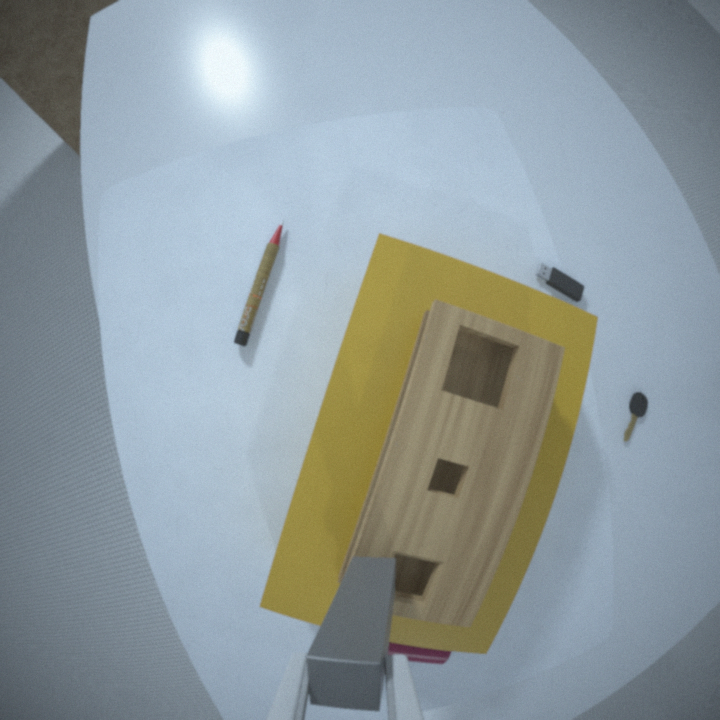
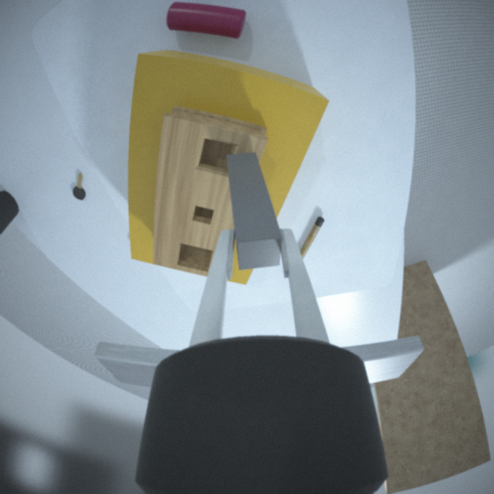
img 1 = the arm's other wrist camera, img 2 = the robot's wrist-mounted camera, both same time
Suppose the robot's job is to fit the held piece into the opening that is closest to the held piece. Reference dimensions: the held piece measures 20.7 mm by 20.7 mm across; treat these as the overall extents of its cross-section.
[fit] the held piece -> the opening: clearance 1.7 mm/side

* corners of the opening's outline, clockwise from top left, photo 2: (203, 138), (236, 146), (228, 174), (197, 167)
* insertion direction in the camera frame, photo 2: [0.03, -0.69, 0.72]
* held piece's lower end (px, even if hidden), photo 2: (241, 165)
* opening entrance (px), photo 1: (410, 580)
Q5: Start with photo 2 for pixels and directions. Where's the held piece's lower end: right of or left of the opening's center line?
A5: right
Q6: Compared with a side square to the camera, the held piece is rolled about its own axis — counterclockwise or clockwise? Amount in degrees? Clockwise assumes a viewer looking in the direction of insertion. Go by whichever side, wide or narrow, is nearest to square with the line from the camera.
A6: clockwise, 7°
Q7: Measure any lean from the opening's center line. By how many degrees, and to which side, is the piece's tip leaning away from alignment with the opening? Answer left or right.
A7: 9 degrees, left
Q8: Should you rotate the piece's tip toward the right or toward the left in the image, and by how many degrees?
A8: Toward the right, 9°
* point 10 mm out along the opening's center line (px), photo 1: (413, 589)
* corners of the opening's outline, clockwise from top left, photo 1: (395, 554), (440, 564), (424, 603), (380, 594)
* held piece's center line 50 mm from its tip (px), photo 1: (360, 626)
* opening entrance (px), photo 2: (216, 157)
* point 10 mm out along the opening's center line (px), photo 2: (214, 162)
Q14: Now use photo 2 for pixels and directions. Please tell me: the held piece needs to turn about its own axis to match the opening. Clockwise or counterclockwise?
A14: clockwise
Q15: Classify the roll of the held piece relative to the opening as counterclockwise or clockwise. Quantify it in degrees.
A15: counterclockwise, 18°
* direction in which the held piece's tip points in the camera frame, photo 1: [0.12, 0.16, 0.98]
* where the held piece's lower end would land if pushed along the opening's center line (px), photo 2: (241, 163)
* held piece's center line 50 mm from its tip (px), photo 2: (250, 207)
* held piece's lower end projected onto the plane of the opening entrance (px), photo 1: (373, 572)
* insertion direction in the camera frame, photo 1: [-0.03, 0.10, 0.99]
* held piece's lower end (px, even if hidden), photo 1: (374, 575)
